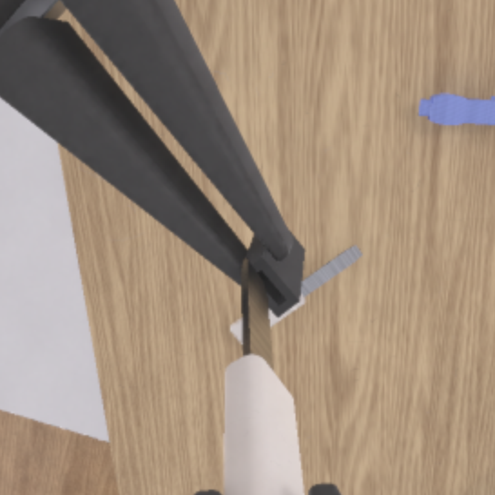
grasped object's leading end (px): (253, 270)
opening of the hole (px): (270, 288)
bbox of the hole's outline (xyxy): [252, 269, 286, 306]
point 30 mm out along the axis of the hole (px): (260, 330)
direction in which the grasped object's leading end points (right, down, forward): [-0.06, -0.64, 0.77]
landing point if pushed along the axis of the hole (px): (253, 269)
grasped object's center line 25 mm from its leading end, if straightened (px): (244, 303)

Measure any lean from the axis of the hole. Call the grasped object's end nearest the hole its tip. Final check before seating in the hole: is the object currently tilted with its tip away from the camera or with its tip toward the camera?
It is tilted with its tip 7° toward the camera.

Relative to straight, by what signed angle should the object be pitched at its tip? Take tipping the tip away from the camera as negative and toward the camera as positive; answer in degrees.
-7°

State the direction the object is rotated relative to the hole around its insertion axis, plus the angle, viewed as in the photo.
clockwise, 9°

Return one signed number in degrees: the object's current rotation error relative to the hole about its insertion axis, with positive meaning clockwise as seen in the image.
9

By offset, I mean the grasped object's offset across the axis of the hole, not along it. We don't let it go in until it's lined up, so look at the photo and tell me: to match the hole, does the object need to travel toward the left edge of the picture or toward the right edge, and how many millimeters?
Toward the right edge, 5.6 mm

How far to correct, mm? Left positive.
-5.6 mm

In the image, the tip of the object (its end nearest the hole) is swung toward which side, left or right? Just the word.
left

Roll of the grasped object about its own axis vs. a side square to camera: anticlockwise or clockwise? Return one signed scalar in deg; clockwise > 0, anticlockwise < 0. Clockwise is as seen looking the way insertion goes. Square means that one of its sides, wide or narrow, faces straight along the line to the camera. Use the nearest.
-29

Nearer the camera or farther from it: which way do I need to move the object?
Farther from it.

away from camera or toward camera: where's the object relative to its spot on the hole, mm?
toward camera, 4.0 mm
